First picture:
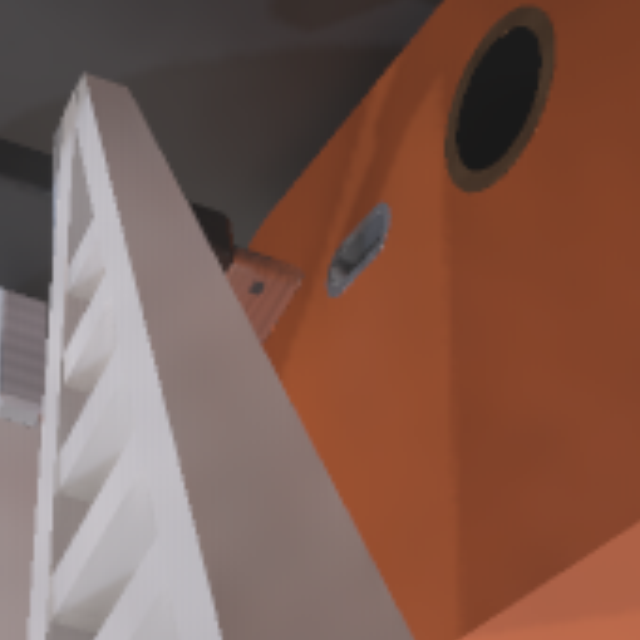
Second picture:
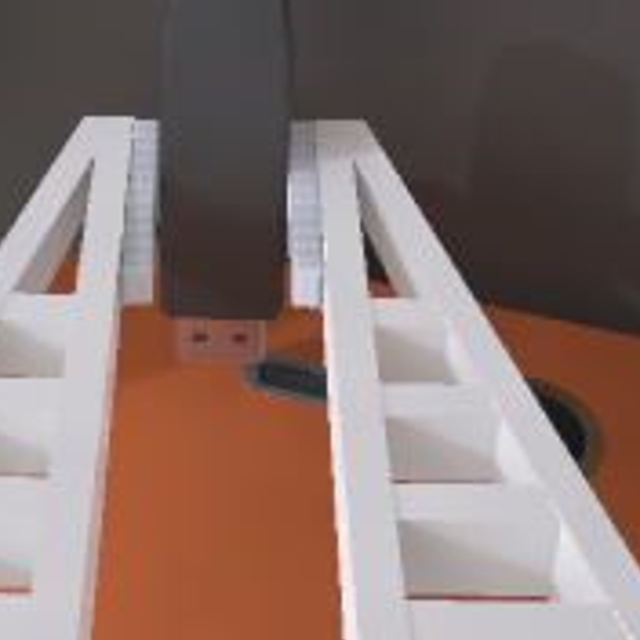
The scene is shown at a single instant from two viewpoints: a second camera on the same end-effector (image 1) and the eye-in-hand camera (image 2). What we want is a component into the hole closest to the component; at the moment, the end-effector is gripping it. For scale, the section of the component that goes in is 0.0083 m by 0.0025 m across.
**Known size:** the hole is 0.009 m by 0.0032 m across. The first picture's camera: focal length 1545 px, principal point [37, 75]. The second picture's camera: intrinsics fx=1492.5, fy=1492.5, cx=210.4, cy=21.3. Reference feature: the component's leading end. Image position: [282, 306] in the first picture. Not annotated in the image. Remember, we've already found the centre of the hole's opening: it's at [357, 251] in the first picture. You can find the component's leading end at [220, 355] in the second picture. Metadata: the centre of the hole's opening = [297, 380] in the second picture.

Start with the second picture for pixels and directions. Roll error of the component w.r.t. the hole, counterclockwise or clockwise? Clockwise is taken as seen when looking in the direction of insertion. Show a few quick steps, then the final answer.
Across its leading end, its midline runs from [176, 354] to [264, 356]
Matched to the hole, that would run from [178, 346] to [262, 365]
So it's rolled about 17° counterclockwise
Answer: Counterclockwise

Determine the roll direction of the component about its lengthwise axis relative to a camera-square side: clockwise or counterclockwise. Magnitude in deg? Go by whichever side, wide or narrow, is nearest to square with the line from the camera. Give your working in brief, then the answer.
Across its leading end, its midline runs from [176, 354] to [264, 356]
Square to the camera, that would run from [176, 354] to [264, 356]
So it's rolled about 0°
Answer: 0 deg

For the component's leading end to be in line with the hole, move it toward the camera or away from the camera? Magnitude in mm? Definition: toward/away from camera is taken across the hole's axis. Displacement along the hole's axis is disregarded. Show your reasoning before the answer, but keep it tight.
The second picture: leading end at [220, 355], hole at [297, 380]
The first picture: leading end at [282, 306], hole at [357, 251]
Let g be the gap along the axis, d the offset away from the second picture's camera, and s the offset to the right in the second picture
s ≈ -7.3 mm
In the second picture it looks 1.8 mm out along the axis: 0.72 g + 0.69 d + 0.02 s = 1.8
In the first picture it looks 4.6 mm out along the axis: 0.92 g + 0.32 d - 0.22 s = 4.6
Solving: g = 3.6 mm, d = -0.9 mm
Answer: Away, 0.9 mm

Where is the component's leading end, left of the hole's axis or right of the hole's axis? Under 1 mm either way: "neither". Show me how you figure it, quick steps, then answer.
Leading end at [220, 355], hole at [297, 380]
Gap along the axis ≈ 3.5 mm
Pushed straight in, it lands at [219, 383]
Its miss has a component of 77.2 px left
Scale that way ≈ 10.55 px/mm
Offset = 77.2 / 10.55 = 7.3 mm
Answer: Left
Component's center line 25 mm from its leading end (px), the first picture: [8, 216]
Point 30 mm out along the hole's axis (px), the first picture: [24, 138]
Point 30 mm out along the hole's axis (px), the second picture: [310, 119]
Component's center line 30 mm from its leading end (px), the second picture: [224, 86]
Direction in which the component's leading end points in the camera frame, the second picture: [-0.01, 0.86, 0.51]
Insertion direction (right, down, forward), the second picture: [-0.01, 0.86, 0.51]
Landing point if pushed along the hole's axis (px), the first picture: [319, 318]

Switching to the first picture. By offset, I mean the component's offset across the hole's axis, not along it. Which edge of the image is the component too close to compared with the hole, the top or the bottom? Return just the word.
bottom

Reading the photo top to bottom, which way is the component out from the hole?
Toward the bottom

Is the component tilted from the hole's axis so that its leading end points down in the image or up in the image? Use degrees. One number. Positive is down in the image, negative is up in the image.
0
